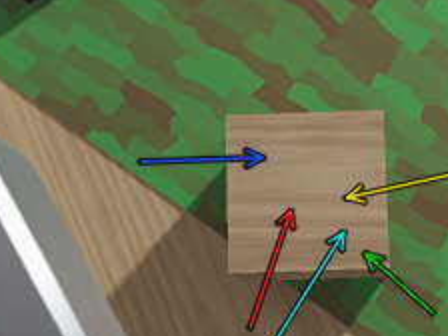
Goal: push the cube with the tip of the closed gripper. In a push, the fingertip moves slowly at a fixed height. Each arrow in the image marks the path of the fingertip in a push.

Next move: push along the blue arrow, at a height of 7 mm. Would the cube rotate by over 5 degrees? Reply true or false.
true
